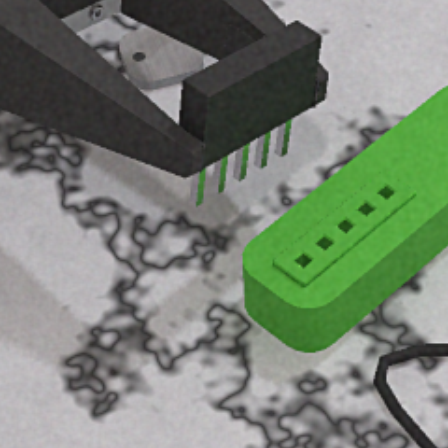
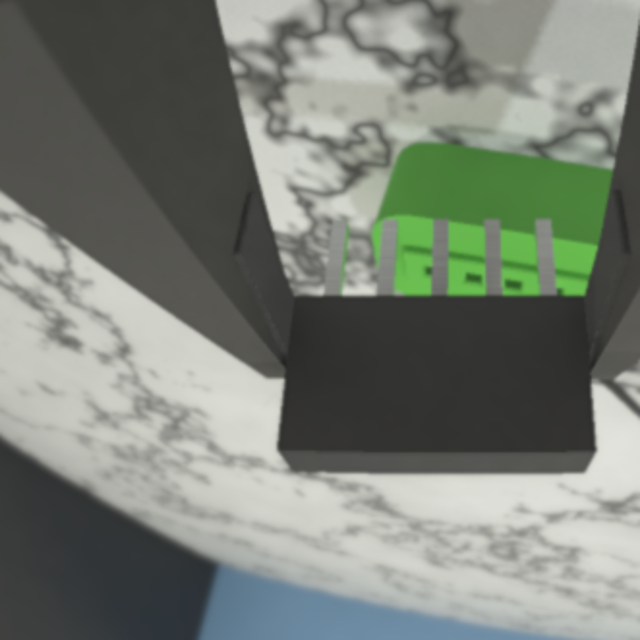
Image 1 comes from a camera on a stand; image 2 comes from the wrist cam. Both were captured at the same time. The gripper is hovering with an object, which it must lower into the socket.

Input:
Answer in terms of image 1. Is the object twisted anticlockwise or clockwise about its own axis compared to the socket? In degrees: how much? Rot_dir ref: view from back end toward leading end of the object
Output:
0°
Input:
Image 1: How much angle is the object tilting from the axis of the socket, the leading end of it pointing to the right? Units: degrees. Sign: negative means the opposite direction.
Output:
-7
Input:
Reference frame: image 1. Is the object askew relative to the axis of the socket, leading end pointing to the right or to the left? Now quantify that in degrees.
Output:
left, 7°
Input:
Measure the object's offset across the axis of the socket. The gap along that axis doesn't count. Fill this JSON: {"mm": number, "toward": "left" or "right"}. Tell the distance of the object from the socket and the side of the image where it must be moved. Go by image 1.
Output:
{"mm": 28, "toward": "right"}
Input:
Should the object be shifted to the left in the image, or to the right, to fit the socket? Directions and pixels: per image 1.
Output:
It should be shifted to the right.
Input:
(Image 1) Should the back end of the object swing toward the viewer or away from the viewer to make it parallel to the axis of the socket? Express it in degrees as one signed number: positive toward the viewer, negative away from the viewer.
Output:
8
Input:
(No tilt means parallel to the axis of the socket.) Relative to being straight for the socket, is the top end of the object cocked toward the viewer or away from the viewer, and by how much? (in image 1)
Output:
Away from the viewer, 8°
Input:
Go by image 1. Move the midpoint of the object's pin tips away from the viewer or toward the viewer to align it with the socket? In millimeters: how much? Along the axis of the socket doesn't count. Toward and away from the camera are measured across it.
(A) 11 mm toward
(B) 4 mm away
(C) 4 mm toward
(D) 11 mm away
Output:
A
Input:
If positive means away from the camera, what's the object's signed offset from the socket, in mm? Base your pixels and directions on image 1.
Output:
+11 mm
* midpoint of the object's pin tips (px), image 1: x=239, y=177
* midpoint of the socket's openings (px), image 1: x=345, y=224
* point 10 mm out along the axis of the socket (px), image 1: x=345, y=199
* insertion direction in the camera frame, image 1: [0.06, 0.65, 0.76]
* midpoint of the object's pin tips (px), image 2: x=441, y=223
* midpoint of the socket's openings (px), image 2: x=512, y=286
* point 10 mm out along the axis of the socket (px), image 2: x=504, y=330
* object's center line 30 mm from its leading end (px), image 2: x=437, y=399
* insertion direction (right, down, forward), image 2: [0.19, -0.87, 0.46]
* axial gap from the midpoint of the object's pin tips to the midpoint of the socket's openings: 8 mm
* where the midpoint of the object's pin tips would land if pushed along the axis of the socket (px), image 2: x=451, y=187
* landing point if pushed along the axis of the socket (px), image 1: x=240, y=196
